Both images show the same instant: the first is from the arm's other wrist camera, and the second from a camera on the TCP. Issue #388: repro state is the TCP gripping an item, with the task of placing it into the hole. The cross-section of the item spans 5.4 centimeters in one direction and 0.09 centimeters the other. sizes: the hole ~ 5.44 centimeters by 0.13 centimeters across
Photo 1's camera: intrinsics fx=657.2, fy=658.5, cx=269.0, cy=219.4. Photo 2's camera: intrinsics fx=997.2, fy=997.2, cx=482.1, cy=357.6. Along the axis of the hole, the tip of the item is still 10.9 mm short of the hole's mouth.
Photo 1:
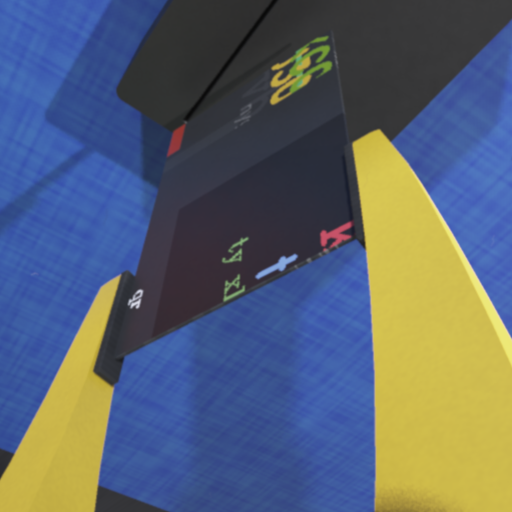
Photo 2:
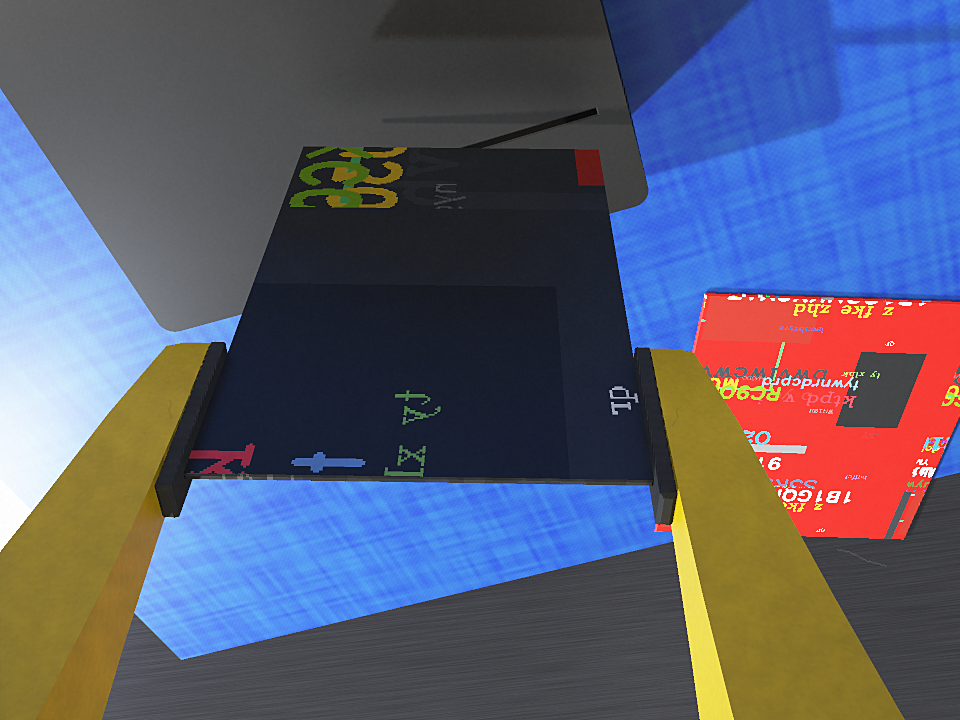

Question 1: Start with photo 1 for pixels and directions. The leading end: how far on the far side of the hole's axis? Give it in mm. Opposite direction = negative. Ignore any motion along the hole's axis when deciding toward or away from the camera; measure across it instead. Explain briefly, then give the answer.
Photo 1: leading end at (249, 83), hole at (234, 54)
Photo 2: leading end at (450, 149), hole at (461, 151)
Let g be the gap along the axis, d the offset away from photo 1's camera, and s the offset to the right in photo 1
s ≈ 5.4 mm
In photo 1 it looks 6.8 mm out along the axis: 0.39 g + 0.92 d - 0.03 s = 6.8
In photo 2 it looks -0.2 mm out along the axis: 0.46 g - 0.65 d - 0.6 s = -0.2
Solving: g = 10.8 mm, d = 3.0 mm
=> +3.0

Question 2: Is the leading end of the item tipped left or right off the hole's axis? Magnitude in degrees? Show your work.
Leading end at (249, 83)
50 mm back along its center line: (239, 185)
If it were straight, that would be at (234, 181)
The difference has a component of 6.0 px right
At about 4.6 px/mm, that's 6.0 / 4.6 = 1.3 mm
Its back end leans asin(1.3 / 50) = 1° that way, so its leading end points left
=> 1 degree left

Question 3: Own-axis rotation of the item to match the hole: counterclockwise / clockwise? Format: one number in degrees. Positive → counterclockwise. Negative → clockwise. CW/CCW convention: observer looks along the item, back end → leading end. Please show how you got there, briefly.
Across its leading end, its midline runs from (178, 129) to (327, 33)
Matched to the hole, that would run from (199, 147) to (306, 11)
So it's rolled about 18° clockwise
=> +18

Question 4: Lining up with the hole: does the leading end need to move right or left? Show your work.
Leading end at (249, 83), hole at (234, 54)
Gap along the axis ≈ 10.9 mm
Pushed straight in, it lands at (251, 68)
Its miss has a component of 18.8 px right
Scale that way ≈ 3.46 px/mm
Offset = 18.8 / 3.46 = 5.4 mm
=> left

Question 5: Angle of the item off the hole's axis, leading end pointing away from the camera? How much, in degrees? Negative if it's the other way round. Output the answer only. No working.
-1

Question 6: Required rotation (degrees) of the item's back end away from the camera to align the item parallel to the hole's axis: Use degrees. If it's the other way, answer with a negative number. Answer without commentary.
-1

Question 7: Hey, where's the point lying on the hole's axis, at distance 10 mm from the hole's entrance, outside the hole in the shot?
(231, 68)

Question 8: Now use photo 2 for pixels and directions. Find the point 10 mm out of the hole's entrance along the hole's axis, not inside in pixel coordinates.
(460, 176)

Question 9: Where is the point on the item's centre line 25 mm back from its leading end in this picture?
(444, 217)

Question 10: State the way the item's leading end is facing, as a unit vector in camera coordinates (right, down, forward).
[0.02, -0.61, 0.79]

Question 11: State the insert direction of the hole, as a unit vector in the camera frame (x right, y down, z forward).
[0.01, -0.63, 0.78]

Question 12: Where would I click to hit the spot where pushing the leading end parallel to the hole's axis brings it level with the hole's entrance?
(453, 123)
